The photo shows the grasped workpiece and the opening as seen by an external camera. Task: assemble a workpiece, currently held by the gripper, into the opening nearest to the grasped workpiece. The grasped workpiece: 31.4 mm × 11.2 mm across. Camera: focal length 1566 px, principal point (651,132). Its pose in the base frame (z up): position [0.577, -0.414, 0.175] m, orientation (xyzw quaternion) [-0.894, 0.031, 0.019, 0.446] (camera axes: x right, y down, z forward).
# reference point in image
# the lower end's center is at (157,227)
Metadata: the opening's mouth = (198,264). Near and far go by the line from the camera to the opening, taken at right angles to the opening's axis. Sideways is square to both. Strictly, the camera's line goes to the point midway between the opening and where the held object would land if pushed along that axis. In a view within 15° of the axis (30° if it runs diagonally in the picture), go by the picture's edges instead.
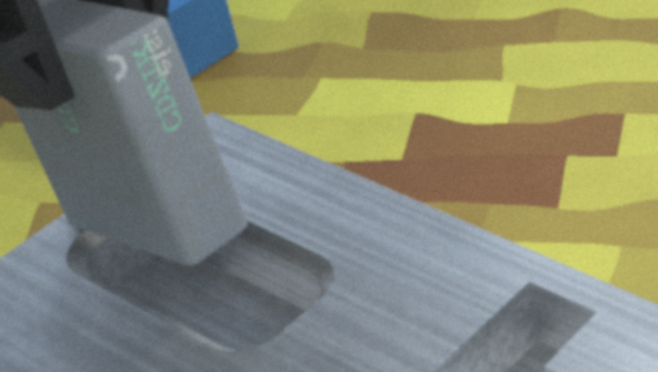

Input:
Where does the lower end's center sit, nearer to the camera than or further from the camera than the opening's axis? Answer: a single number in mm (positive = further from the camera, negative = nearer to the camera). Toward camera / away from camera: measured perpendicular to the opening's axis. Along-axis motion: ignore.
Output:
7.5
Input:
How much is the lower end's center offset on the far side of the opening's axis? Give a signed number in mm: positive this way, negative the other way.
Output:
7.5
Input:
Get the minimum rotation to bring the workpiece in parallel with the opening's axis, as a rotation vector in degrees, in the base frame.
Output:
[7, 8, 0]
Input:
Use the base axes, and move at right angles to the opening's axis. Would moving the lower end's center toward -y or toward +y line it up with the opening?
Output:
-y
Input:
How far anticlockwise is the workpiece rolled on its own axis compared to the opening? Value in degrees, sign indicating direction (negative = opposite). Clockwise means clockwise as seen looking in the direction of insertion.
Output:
-1
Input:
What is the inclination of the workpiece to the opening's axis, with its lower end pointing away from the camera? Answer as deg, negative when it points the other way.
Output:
-10
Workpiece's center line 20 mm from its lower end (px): (106,109)
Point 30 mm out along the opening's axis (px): (144,95)
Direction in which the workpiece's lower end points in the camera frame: [0.20, 0.85, 0.49]
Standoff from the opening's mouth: 3.0 mm
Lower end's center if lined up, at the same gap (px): (193,248)
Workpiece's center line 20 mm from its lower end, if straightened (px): (120,116)
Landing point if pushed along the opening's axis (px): (162,242)
